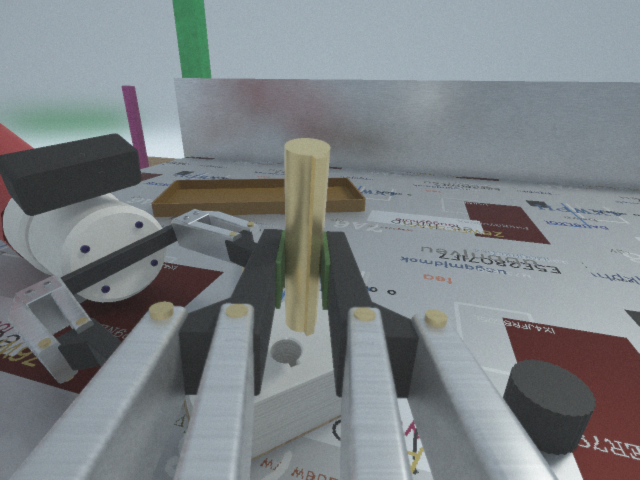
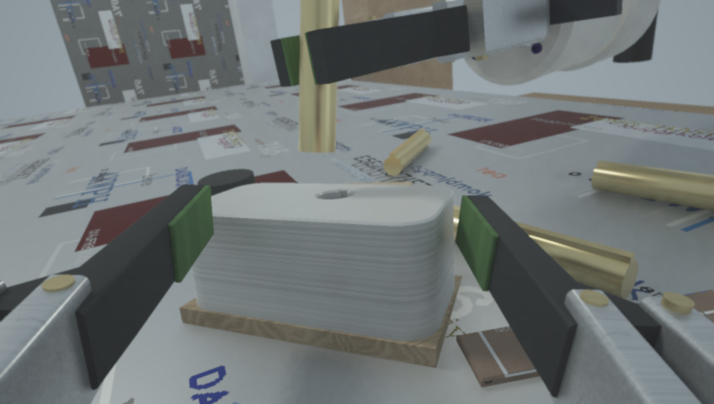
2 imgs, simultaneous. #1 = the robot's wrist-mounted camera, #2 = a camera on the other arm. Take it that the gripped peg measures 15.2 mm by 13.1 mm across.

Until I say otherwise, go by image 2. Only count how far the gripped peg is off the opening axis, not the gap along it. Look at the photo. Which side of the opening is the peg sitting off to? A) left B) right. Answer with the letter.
A
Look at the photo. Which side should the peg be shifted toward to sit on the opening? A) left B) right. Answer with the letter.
B
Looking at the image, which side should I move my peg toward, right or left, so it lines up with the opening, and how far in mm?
Right, 5.0 mm
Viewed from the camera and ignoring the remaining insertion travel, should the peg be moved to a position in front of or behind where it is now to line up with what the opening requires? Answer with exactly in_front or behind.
in_front
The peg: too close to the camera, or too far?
Too far
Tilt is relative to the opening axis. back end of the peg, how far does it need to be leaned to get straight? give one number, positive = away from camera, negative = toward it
-3°
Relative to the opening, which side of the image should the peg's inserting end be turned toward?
Right
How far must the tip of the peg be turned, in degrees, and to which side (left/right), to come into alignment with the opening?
6 degrees, right
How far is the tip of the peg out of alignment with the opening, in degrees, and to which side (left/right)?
6 degrees, left
